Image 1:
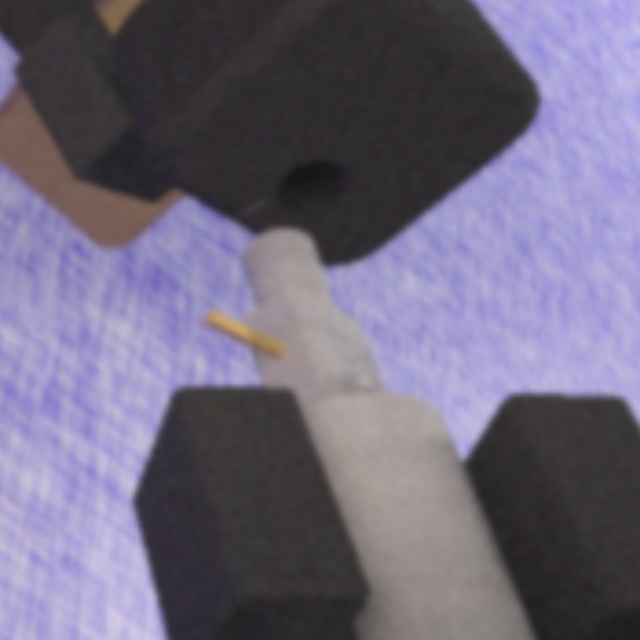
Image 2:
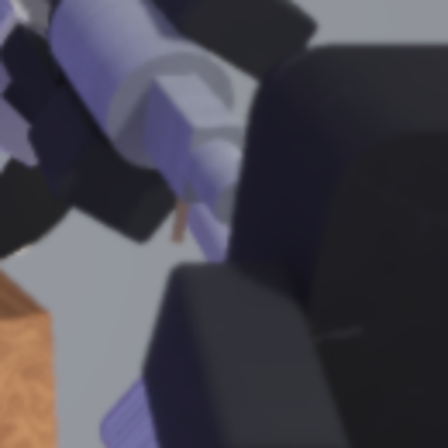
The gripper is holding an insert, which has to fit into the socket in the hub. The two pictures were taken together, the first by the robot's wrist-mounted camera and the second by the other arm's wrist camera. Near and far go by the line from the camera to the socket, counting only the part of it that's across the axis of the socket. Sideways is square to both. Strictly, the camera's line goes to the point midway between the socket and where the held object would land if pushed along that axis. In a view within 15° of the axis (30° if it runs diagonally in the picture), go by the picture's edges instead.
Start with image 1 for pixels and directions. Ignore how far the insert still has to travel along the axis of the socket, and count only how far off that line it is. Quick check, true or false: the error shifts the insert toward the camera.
True
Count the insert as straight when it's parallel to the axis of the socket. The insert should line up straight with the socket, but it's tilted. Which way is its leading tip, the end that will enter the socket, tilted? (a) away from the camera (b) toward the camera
b
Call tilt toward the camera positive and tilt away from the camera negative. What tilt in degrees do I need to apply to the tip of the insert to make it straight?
-7°
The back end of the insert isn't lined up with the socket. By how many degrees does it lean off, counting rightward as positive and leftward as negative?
-4°
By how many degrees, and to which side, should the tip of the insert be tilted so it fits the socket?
4° to the left
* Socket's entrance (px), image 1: (312, 188)
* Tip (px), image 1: (276, 250)
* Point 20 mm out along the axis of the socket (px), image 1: (398, 358)
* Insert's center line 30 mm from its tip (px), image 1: (402, 613)
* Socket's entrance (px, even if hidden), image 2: (320, 182)
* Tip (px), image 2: (242, 203)
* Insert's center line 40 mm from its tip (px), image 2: (102, 24)
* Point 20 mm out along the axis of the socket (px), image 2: (241, 89)
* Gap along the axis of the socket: 0.011 m
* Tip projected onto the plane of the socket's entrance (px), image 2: (283, 264)
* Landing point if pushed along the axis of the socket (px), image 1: (237, 164)
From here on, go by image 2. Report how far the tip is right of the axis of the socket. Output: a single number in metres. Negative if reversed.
-0.006
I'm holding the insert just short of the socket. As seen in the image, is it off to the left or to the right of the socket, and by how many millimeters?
To the left, 6 mm
